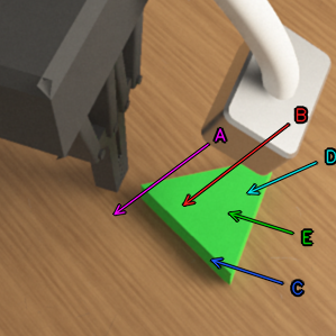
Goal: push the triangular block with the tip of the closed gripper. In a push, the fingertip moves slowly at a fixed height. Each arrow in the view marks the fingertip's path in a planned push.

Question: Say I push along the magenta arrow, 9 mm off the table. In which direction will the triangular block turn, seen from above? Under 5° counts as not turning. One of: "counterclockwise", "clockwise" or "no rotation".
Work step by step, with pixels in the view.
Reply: The push goes from (208, 144) to (114, 214).
In the view, it goes mostly left.
The center of mass is at (215, 210).
The push's line passes above the center of mass.
Pushing left, above the center of mass, turns it counterclockwise.
Answer: counterclockwise
